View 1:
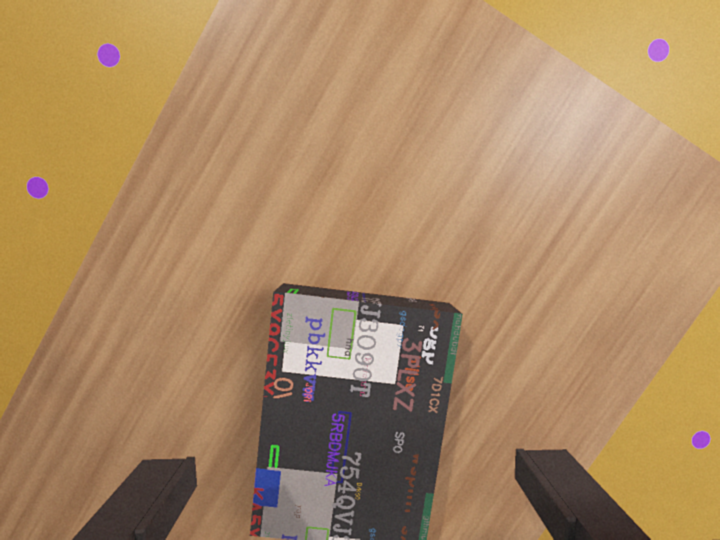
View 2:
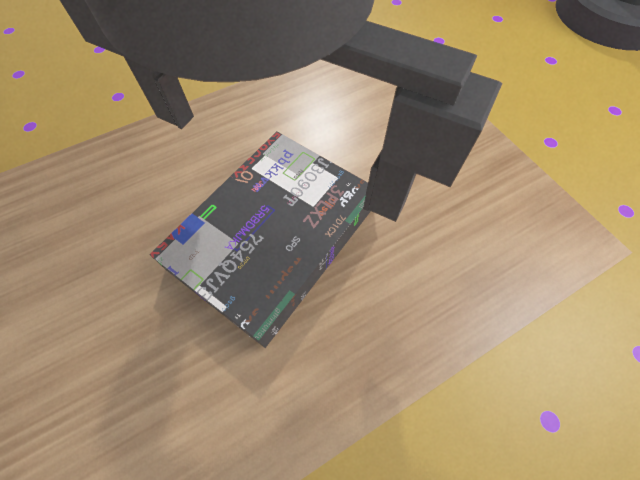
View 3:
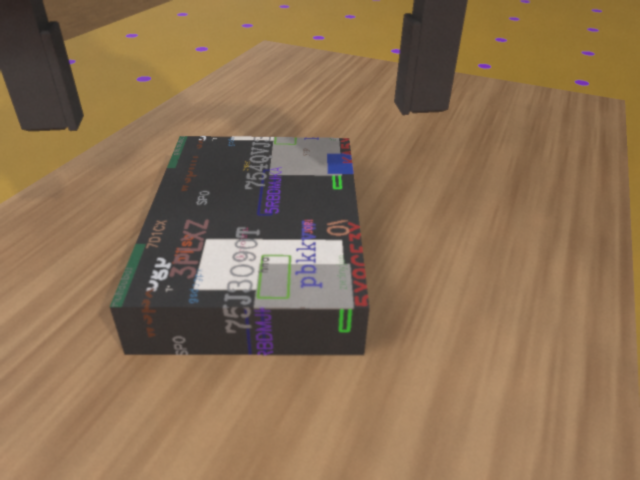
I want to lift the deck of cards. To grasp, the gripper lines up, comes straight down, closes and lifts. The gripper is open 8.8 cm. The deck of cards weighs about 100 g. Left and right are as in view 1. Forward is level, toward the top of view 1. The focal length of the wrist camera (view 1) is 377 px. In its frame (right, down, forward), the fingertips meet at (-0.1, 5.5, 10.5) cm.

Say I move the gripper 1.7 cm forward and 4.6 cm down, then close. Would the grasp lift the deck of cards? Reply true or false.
true

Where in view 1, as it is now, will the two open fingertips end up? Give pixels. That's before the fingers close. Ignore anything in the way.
(242, 354) and (466, 349)

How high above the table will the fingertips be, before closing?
1.0 cm
